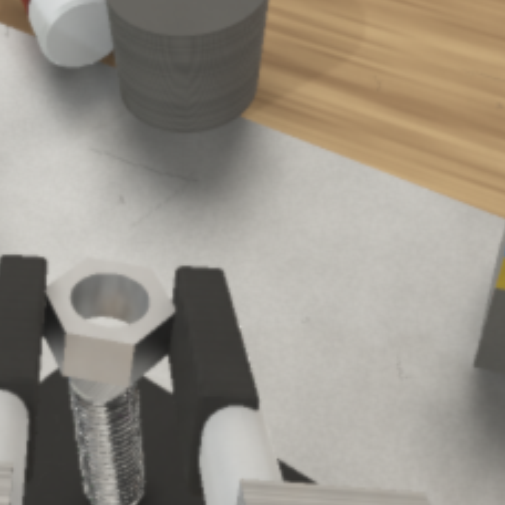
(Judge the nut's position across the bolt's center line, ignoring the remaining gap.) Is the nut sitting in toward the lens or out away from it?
out
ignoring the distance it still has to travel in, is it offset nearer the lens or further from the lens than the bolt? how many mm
further from the lens, 2.1 mm
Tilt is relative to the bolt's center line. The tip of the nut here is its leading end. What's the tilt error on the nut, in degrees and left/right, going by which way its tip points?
8.8° left
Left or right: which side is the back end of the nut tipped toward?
Right
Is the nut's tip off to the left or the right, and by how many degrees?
The left, 8.8°
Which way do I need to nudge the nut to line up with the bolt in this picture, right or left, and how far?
Left, 0.9 mm
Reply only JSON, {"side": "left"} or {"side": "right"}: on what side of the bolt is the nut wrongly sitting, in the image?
{"side": "right"}
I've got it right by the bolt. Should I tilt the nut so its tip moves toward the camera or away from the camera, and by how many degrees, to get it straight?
Tip away from the camera, 9.5°
